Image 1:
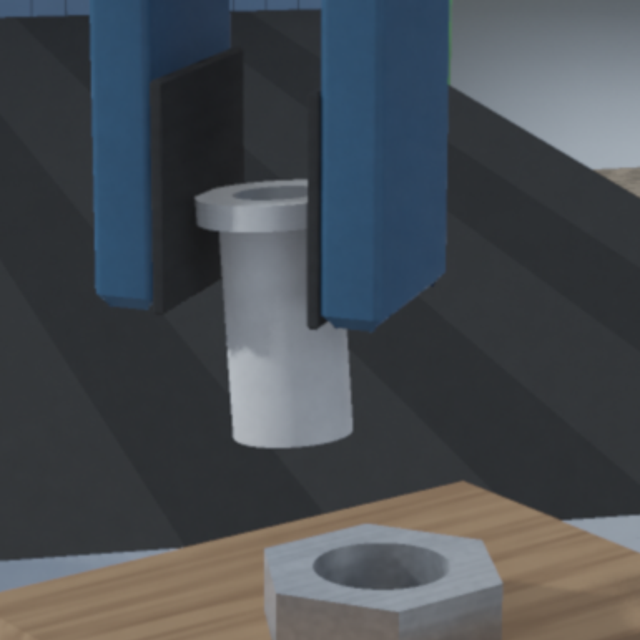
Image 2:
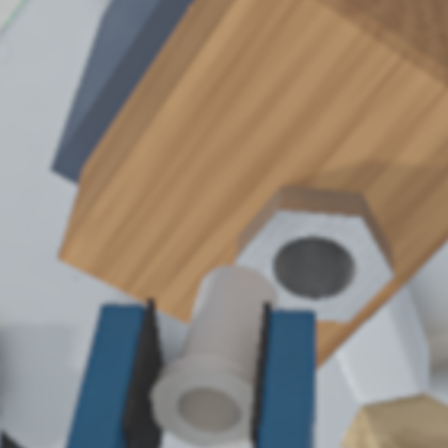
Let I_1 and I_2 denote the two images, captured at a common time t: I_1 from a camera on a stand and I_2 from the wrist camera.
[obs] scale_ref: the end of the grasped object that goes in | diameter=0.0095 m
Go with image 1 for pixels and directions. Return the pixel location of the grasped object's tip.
(293, 432)

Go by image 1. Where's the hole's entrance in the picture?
(381, 565)

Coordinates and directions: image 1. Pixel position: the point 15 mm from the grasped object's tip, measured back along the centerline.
(281, 249)

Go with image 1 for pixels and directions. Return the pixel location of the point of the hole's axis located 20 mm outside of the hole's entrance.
(383, 323)

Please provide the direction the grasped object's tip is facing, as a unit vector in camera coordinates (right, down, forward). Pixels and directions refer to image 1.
[0.04, 0.97, 0.23]

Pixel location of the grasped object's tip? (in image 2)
(239, 295)

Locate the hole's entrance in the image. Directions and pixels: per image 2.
(314, 268)

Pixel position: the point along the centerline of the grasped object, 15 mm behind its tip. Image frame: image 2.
(216, 381)

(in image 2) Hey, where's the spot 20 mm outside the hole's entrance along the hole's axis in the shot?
(307, 381)

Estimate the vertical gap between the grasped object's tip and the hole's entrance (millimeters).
9.2 mm

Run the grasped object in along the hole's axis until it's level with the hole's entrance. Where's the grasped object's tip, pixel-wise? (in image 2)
(245, 246)

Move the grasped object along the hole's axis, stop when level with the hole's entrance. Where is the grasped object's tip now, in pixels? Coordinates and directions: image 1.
(293, 540)

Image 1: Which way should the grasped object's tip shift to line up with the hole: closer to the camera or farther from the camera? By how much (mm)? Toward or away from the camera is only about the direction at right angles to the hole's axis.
Closer, 6.0 mm

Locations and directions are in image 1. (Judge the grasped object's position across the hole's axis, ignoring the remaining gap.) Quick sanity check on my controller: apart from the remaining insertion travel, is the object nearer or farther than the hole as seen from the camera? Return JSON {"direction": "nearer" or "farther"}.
{"direction": "farther"}

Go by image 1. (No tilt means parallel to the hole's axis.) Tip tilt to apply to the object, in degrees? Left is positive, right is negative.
+4°

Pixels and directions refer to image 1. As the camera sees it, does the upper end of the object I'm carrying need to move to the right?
Yes

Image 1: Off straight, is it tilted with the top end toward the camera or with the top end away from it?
Top away

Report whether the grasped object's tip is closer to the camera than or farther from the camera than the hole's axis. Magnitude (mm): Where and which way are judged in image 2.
Closer, 2.5 mm
